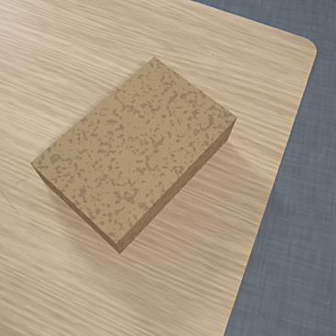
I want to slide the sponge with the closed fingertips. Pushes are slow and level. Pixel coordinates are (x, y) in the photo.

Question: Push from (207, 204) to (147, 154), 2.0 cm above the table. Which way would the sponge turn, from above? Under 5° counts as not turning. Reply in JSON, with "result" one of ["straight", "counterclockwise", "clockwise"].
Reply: {"result": "straight"}
